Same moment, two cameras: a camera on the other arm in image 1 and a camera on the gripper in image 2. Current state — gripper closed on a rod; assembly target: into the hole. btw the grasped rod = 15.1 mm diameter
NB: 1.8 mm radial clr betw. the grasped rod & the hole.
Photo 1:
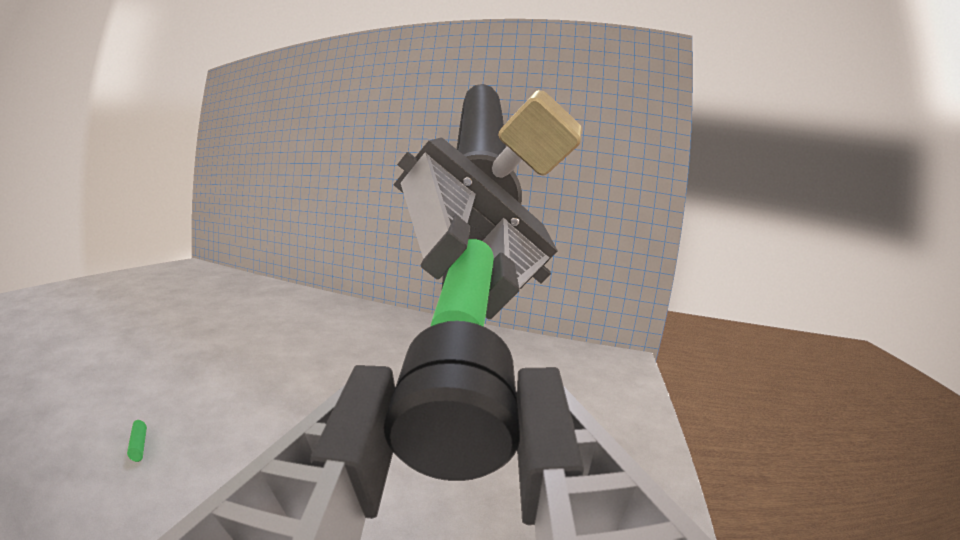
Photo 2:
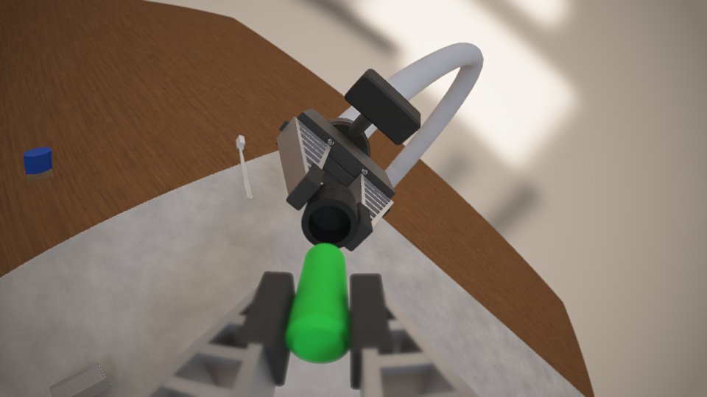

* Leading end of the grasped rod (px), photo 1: [455, 336]
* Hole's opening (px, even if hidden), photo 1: [459, 367]
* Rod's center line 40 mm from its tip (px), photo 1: [471, 265]
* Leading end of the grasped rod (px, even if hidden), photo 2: [325, 260]
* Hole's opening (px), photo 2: [329, 225]
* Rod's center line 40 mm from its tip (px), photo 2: [319, 324]
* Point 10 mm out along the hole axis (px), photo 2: [328, 236]
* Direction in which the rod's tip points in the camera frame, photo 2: [-0.06, -0.20, 0.98]
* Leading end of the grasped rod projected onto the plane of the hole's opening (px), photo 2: [328, 234]
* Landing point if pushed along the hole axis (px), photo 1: [448, 381]
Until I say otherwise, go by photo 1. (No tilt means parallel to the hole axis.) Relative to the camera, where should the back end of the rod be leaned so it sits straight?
Away from the camera
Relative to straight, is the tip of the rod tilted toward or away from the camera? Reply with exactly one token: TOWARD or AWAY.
AWAY
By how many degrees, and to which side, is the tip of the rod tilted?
3° to the left
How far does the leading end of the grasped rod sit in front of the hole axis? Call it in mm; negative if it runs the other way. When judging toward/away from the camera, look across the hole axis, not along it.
-4.2
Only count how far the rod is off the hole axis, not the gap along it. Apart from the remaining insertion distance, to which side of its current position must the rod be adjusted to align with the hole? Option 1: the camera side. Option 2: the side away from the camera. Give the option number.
1
